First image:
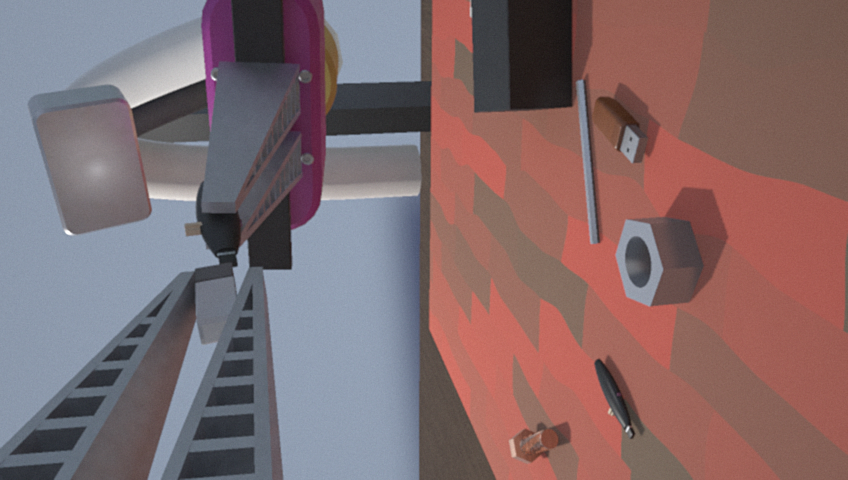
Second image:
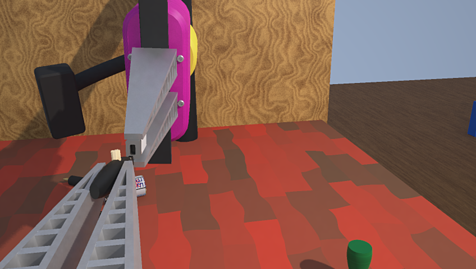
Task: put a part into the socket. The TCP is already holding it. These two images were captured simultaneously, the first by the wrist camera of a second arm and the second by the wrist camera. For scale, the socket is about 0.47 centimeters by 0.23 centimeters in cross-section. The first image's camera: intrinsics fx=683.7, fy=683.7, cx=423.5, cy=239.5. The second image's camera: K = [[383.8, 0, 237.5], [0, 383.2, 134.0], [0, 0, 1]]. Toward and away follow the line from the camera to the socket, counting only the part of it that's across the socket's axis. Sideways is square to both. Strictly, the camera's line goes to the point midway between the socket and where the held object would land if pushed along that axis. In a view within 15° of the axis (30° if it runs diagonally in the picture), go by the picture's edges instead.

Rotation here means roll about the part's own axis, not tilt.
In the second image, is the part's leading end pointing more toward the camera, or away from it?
away
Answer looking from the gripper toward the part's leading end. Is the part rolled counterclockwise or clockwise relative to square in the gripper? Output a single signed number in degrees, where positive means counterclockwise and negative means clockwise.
0
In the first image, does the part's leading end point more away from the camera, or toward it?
toward
